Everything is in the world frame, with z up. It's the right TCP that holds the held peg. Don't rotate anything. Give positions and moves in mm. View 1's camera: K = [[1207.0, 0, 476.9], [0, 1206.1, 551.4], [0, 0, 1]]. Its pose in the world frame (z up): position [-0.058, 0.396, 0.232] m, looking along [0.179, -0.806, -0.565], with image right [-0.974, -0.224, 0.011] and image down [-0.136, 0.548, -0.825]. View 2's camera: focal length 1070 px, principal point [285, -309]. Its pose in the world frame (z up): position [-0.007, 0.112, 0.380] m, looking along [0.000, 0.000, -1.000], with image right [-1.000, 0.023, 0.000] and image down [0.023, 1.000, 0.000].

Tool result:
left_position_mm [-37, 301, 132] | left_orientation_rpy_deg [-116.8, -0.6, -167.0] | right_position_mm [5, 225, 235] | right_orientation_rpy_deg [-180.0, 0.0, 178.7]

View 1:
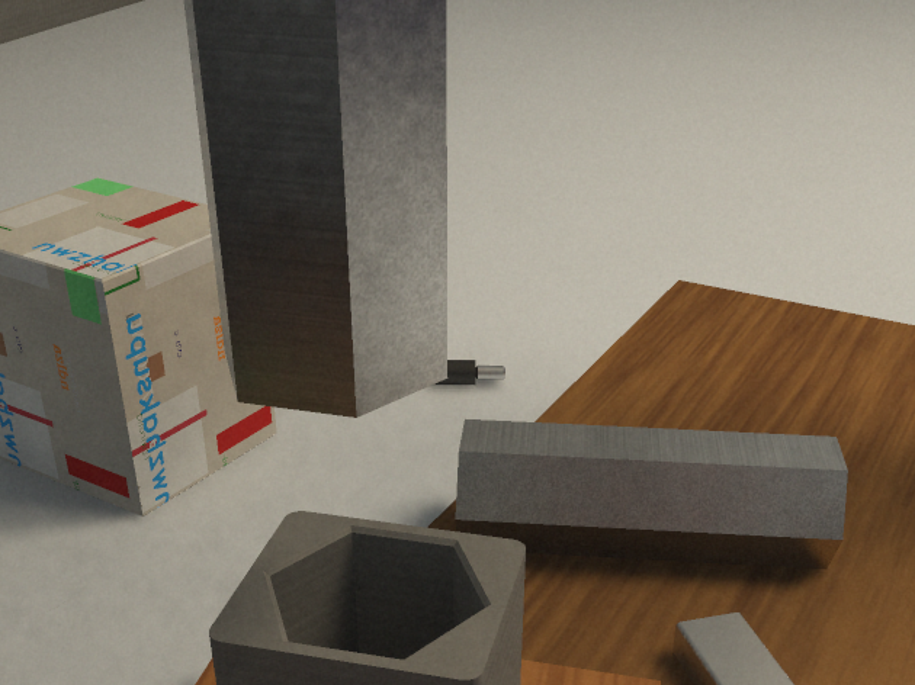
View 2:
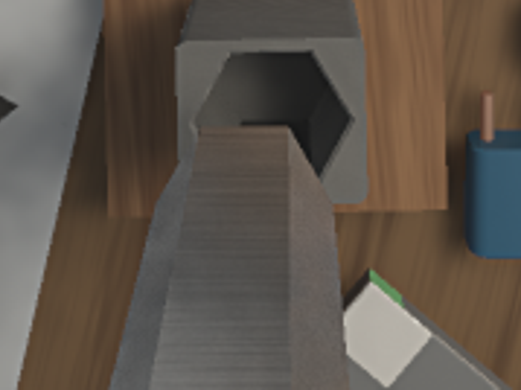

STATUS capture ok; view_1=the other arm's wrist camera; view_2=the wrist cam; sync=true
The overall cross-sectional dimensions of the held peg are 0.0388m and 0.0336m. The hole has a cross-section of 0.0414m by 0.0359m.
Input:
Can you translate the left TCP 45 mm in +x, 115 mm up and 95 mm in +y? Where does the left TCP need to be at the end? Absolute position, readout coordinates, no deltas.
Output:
[8, 396, 247]
